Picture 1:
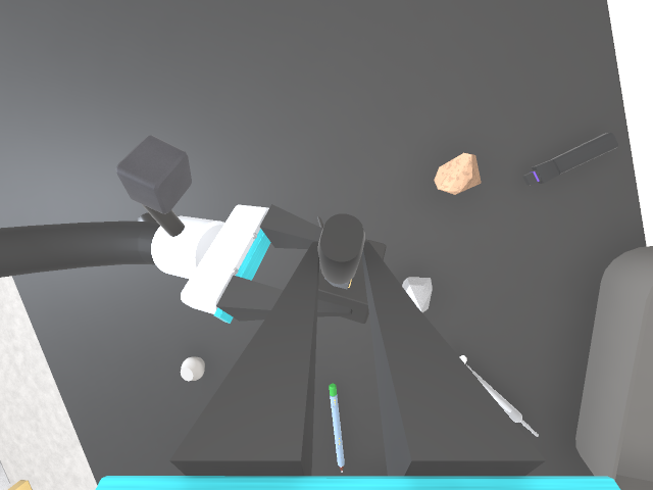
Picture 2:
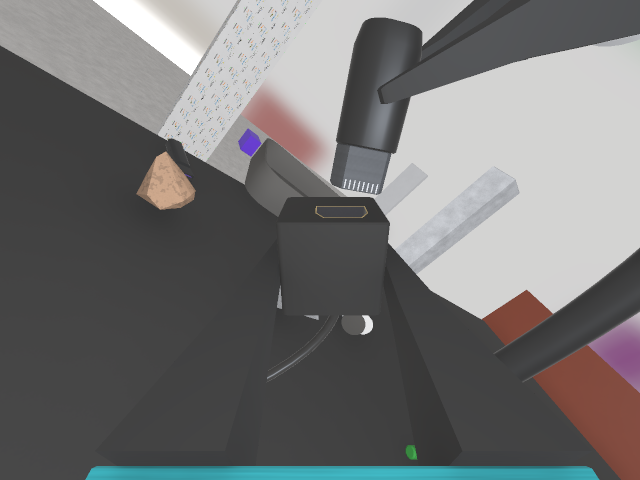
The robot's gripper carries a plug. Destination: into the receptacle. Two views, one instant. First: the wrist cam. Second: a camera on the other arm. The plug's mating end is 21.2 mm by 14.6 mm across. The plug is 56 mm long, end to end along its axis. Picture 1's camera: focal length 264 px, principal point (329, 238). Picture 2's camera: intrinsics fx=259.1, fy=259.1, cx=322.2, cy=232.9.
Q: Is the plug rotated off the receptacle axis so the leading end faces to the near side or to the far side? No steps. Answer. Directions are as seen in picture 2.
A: near side

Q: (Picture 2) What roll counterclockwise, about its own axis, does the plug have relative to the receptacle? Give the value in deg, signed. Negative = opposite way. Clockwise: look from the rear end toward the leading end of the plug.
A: 3

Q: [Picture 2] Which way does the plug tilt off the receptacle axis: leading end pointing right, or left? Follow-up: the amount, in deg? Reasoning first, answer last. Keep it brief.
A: Leading end at (356, 188)
50 mm back along its center line: (387, 50)
If it were straight, that would be at (363, 44)
The difference has a component of 25.1 px right
At about 2.91 px/mm, that's 25.1 / 2.91 = 8.6 mm
Its rear end leans asin(8.6 / 50) = 10° that way, so its leading end points left
So: 10° left
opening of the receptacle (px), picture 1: (342, 268)
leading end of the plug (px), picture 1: (339, 269)
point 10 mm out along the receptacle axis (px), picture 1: (342, 261)
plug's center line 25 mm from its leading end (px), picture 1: (340, 258)
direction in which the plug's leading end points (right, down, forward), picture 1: [0.01, 0.35, 0.94]
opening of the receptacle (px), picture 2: (341, 211)
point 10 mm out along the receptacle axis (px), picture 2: (342, 189)
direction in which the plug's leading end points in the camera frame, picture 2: [-0.18, 0.93, 0.32]
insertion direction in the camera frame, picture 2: [0.00, 0.92, 0.40]
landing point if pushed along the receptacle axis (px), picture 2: (354, 211)
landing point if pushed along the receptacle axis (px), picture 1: (339, 276)
